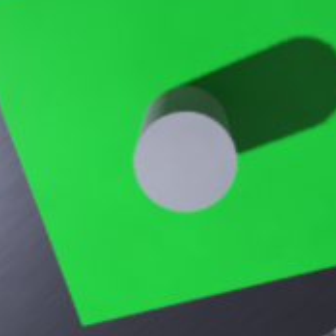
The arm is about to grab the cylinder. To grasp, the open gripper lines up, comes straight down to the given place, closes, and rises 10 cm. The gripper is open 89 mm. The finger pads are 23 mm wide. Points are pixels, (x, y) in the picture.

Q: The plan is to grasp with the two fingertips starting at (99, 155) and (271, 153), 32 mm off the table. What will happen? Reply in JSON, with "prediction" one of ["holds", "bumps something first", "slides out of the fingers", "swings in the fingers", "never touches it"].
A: {"prediction": "holds"}
